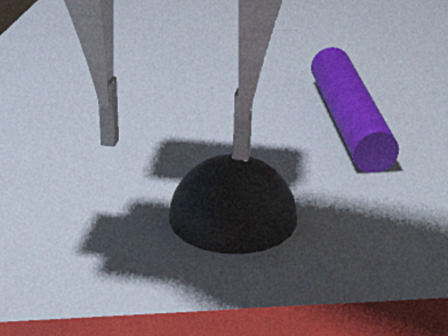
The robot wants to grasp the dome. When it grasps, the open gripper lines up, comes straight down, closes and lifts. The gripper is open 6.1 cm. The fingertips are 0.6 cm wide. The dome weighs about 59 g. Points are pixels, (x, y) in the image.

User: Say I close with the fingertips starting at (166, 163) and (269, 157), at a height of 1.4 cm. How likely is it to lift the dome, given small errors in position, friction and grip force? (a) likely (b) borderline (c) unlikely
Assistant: c
